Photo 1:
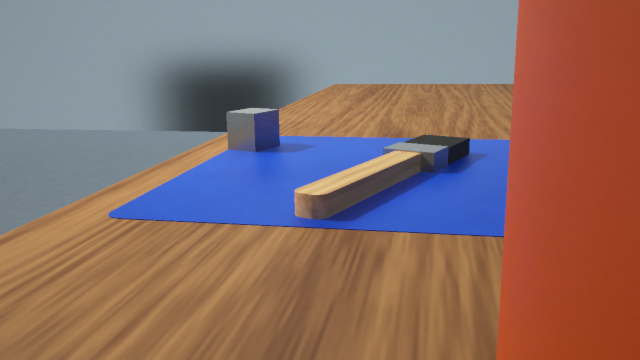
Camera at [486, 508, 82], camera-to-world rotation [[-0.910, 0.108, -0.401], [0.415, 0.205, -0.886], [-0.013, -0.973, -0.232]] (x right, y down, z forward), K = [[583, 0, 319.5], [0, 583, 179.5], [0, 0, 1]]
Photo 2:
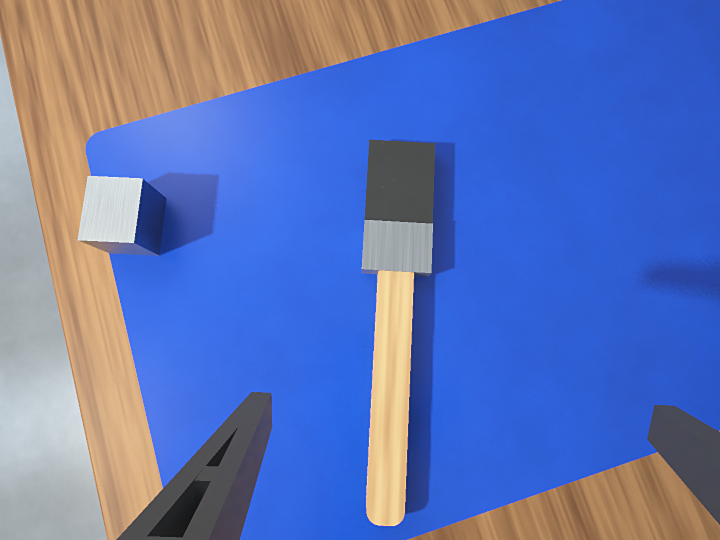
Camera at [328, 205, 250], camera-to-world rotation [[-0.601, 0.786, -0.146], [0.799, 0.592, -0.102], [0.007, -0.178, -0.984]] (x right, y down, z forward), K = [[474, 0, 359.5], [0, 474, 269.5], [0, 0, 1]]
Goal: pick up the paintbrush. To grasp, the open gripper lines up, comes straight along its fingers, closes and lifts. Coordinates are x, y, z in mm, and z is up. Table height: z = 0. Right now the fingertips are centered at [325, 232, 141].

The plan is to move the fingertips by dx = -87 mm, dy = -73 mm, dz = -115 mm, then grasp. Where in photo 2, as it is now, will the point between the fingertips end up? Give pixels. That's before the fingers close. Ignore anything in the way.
[391, 152]

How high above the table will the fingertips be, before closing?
25 mm

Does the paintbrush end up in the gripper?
No

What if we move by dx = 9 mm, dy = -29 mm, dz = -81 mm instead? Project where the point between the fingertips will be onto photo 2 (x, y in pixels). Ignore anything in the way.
[342, 363]

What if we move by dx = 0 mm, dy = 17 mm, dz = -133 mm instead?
[431, 403]
